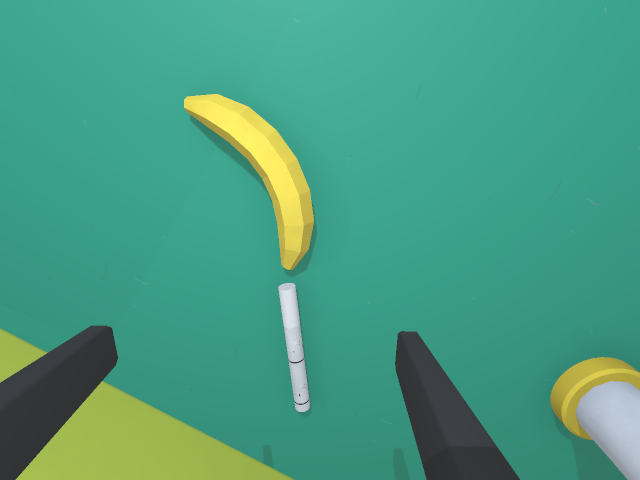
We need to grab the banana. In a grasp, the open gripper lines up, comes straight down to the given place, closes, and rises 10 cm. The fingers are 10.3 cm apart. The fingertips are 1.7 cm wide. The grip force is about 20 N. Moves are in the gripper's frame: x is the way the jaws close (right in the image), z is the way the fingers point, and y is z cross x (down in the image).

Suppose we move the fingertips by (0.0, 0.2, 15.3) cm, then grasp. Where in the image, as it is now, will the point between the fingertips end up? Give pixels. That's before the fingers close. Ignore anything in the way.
(294, 235)

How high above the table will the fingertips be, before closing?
3.4 cm

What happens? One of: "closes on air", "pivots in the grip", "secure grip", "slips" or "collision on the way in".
closes on air
